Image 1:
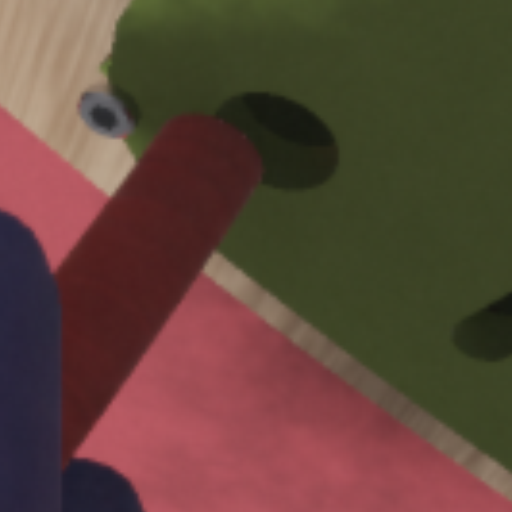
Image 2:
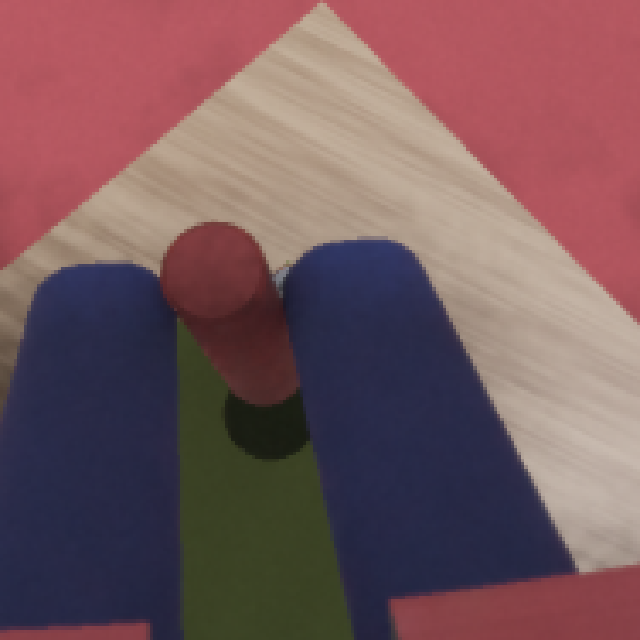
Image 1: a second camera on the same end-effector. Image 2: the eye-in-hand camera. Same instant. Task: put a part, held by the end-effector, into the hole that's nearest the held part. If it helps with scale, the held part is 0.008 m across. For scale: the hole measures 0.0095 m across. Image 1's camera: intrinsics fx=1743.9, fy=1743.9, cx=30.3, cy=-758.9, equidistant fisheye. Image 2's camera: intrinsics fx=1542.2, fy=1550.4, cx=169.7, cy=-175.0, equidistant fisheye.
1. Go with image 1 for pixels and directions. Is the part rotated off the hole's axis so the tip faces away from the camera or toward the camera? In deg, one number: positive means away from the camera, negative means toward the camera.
-2
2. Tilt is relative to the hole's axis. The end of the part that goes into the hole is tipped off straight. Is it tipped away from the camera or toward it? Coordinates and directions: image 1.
toward
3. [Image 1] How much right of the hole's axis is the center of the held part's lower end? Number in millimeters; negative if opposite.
-3
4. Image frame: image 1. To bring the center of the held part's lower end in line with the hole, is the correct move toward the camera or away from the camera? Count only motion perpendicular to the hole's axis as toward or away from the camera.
toward
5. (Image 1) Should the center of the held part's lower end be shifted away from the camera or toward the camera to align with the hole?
toward
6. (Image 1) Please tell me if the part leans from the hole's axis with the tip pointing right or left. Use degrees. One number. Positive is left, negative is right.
-2
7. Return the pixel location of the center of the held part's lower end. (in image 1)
(214, 150)
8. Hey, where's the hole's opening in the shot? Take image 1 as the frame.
(275, 142)
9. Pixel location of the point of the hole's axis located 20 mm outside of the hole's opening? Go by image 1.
(154, 341)
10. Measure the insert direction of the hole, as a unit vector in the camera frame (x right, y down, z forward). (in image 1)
[0.47, -0.25, 0.85]
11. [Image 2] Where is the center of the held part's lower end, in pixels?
(264, 366)
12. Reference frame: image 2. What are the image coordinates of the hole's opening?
(271, 412)
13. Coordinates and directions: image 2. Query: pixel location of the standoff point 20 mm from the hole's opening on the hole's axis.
(251, 388)
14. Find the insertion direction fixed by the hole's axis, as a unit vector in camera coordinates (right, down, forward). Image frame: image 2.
[0.15, 0.46, 0.87]
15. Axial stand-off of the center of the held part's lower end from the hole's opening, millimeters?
1 mm
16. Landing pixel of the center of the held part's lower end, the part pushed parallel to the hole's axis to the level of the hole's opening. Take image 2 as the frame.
(265, 367)
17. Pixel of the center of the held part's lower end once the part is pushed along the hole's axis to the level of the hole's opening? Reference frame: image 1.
(218, 143)
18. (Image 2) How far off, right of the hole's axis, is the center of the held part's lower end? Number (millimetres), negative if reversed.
-1
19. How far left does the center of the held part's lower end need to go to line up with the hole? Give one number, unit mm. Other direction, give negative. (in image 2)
-1
